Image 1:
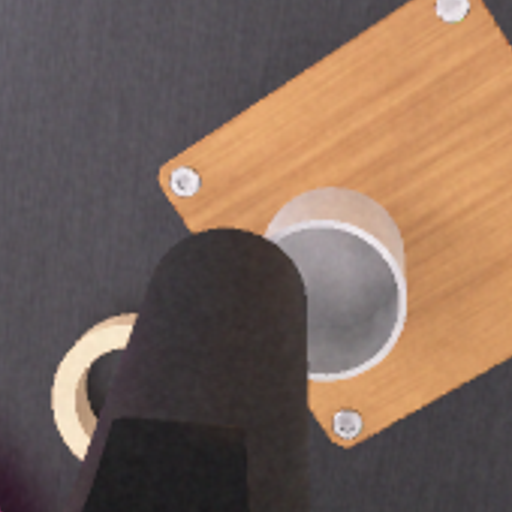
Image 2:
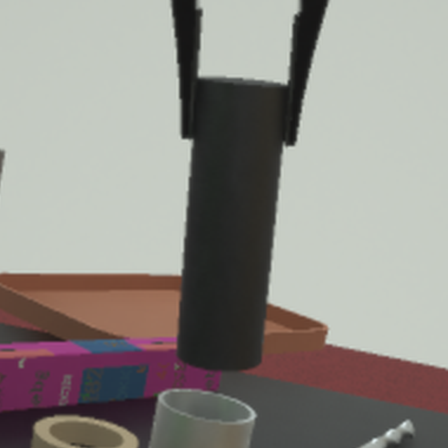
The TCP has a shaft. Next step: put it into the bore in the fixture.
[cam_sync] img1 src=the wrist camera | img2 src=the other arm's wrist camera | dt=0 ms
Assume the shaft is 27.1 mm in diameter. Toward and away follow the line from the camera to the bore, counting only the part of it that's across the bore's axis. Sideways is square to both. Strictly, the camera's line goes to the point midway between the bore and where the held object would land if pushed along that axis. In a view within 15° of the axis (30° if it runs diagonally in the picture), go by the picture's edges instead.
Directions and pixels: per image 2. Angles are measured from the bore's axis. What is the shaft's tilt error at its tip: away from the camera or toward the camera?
The tip is off by 6° away from the camera.
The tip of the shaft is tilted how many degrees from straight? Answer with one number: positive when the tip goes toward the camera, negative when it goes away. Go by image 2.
-6°
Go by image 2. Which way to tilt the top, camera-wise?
Away from the camera.
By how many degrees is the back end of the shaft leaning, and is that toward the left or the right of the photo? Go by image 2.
6°, toward the left.
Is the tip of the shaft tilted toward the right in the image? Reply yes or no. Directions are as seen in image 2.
yes
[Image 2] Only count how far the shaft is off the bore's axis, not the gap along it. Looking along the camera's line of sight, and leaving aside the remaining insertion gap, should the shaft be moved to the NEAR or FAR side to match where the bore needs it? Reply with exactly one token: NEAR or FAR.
NEAR
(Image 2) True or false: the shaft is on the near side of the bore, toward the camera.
False
